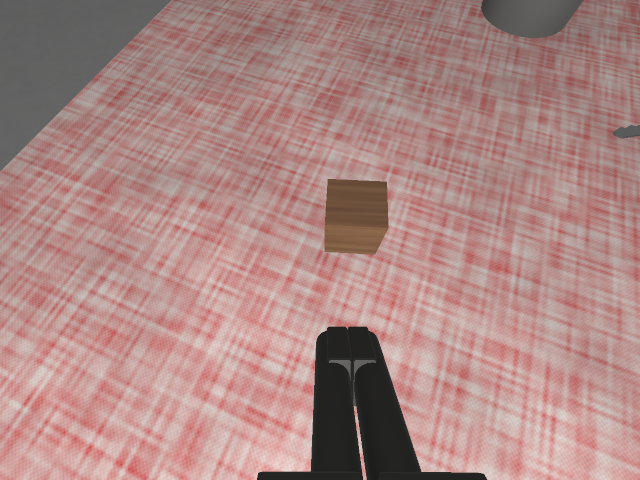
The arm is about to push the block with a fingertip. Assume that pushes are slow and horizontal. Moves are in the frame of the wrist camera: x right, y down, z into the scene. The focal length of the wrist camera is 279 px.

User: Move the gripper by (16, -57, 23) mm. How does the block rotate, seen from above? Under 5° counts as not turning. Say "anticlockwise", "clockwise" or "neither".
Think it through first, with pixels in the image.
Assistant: The push goes from (347, 347) to (374, 219).
In the image, it goes mostly up.
The center of mass is at (353, 219). Projected to the push's height, it's at (352, 223).
The push's line passes right of the center of mass.
Pushing up, right of the center of mass, turns it counterclockwise.
Answer: anticlockwise

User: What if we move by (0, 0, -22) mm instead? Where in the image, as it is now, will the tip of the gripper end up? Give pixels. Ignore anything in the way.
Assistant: (353, 371)

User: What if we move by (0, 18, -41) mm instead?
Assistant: (361, 465)

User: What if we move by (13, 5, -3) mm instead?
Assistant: (379, 362)
